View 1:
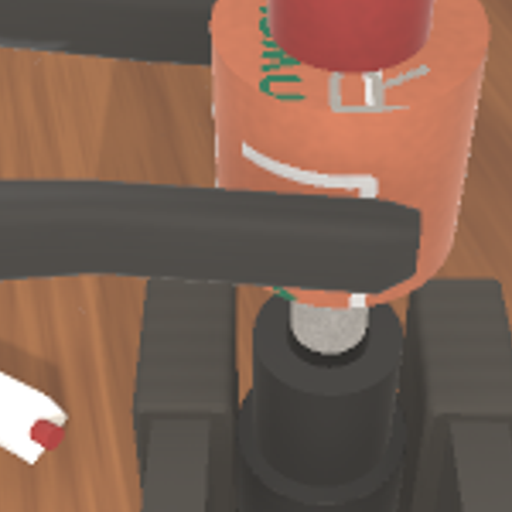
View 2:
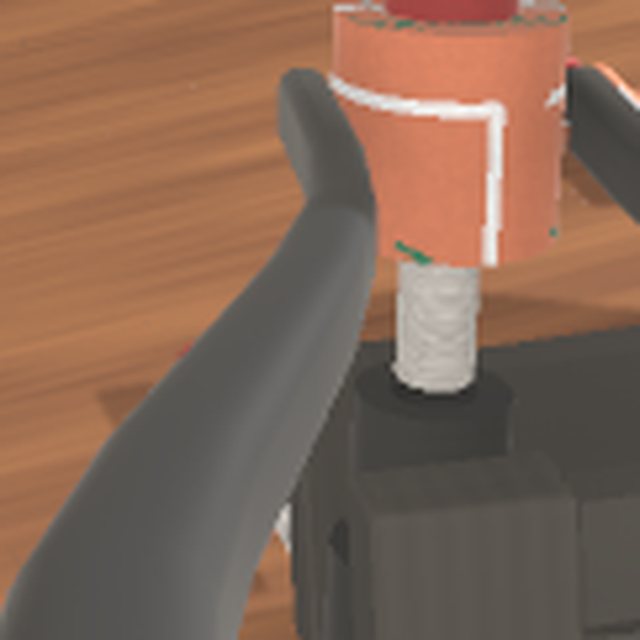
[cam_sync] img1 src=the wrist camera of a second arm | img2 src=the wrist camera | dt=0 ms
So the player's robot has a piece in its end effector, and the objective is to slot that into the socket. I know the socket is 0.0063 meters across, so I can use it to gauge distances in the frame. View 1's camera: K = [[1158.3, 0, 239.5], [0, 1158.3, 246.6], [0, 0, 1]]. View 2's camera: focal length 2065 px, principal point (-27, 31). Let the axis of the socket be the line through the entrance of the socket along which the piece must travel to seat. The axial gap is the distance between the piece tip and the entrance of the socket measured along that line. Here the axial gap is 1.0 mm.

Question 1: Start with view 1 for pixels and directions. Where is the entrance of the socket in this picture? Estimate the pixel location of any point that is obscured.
(327, 333)
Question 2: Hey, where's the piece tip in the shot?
(328, 325)
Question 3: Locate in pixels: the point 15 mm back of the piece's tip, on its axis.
(338, 178)
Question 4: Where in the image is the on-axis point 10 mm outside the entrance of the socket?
(334, 242)
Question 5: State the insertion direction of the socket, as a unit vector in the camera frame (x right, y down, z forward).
[0.01, 0.68, 0.73]
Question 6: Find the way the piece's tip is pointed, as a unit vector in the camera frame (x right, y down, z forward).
[0.01, 0.68, 0.73]
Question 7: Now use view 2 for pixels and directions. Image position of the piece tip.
(434, 375)
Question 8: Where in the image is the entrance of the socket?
(433, 389)
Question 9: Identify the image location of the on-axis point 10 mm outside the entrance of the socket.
(439, 258)
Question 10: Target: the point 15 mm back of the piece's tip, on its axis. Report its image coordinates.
(442, 178)
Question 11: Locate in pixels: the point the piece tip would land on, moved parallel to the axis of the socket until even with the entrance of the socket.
(433, 389)
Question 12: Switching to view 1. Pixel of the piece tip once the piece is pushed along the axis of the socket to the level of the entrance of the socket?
(327, 333)
